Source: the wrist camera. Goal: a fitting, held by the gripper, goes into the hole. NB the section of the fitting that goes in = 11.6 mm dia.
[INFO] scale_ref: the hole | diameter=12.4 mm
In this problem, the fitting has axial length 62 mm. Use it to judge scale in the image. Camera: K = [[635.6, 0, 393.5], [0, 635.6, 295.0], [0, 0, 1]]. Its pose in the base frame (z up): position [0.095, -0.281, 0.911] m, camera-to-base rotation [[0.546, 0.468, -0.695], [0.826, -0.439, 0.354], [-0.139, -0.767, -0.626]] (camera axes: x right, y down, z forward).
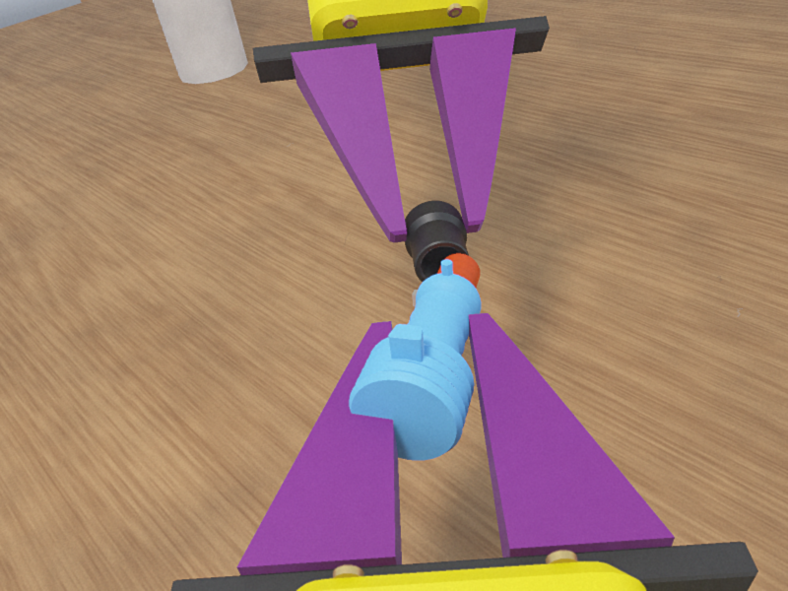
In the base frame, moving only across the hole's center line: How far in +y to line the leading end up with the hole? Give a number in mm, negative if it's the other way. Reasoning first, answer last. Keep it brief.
Move right ≈ -4.8 mm, along [0.47, 0.87, 0.13]
Move away from the camera ≈ -1.2 mm, along [0.10, 0.09, -0.99]
y: -4.8 × 0.87 + -1.2 × 0.09 = -4.3 mm
So: -4.3
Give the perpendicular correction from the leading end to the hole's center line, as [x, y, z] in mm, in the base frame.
[-2.4, -4.3, 0.5]
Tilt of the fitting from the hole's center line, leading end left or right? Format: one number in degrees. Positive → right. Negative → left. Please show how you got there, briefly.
Leading end at (460, 270)
50 mm back along its center line: (416, 384)
If it were straight, that would be at (496, 394)
The difference has a component of 74.3 px left
At about 4.44 px/mm, that's 74.3 / 4.44 = 16.7 mm
Its rear end leans asin(16.7 / 50) = 20° that way, so its leading end points right
So: 20
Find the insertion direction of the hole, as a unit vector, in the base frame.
[-0.88, 0.48, -0.04]
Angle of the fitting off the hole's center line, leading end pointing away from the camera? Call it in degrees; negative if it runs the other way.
7
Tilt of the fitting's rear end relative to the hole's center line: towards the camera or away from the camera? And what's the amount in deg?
7° towards
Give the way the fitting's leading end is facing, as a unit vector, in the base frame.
[-0.65, 0.75, -0.11]
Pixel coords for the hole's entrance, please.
(442, 265)
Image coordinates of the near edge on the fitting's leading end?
(457, 253)
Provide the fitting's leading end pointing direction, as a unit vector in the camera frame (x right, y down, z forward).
[0.28, -0.55, 0.79]
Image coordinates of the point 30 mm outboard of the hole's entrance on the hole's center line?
(458, 330)
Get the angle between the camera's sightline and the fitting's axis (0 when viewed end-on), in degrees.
34
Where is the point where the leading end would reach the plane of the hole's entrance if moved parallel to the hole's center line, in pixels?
(459, 264)
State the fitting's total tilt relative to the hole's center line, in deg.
21
